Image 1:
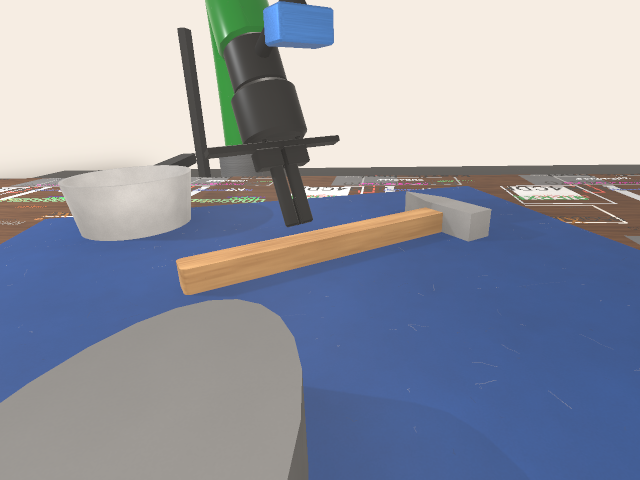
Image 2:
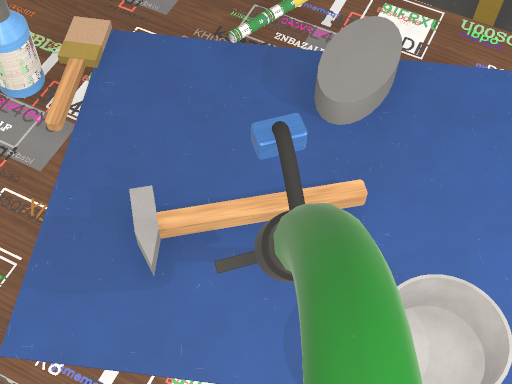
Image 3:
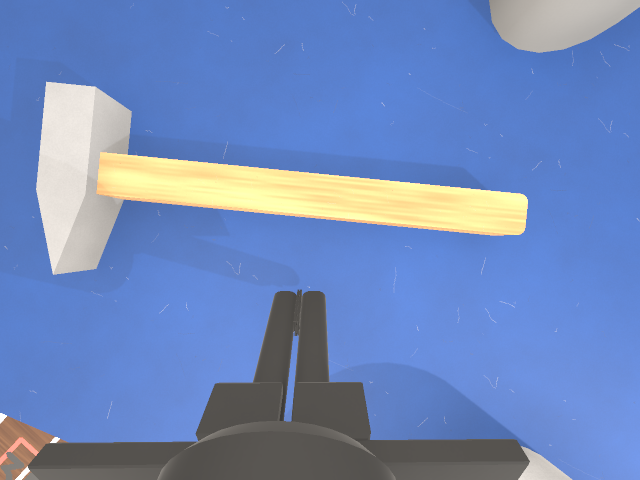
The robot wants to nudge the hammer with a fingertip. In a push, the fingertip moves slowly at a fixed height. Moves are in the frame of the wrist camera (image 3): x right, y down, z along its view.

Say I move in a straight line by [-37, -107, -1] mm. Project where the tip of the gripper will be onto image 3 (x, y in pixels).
[233, 101]

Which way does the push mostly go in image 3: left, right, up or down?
up

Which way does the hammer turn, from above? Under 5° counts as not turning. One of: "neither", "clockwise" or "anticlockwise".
anticlockwise
